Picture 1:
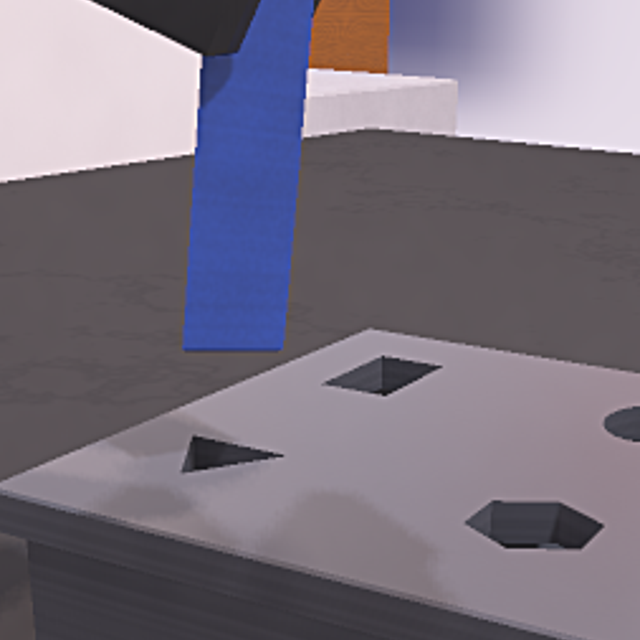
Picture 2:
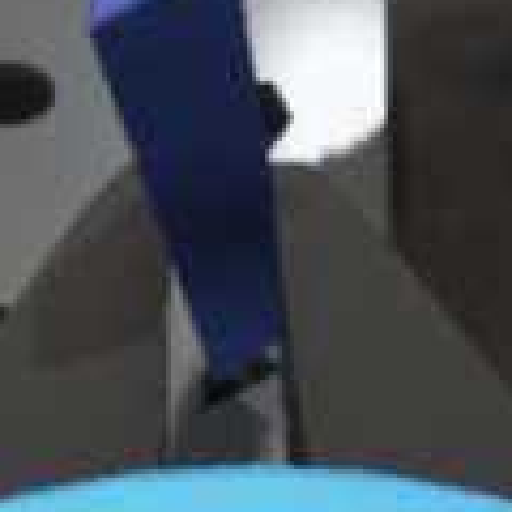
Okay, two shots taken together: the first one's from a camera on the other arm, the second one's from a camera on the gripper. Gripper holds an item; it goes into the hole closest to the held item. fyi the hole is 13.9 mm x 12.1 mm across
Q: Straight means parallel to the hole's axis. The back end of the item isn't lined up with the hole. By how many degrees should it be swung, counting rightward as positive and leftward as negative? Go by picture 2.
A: +8°
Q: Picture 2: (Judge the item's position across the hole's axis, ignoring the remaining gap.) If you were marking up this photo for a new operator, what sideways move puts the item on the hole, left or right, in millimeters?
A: Left, 1 mm
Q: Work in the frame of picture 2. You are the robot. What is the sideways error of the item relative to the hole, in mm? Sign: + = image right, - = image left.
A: +1 mm
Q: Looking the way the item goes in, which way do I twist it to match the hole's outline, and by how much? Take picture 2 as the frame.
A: Clockwise, 5°
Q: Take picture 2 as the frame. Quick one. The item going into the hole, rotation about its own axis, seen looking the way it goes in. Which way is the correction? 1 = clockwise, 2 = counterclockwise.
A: 1
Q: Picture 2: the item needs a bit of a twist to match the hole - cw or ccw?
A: cw
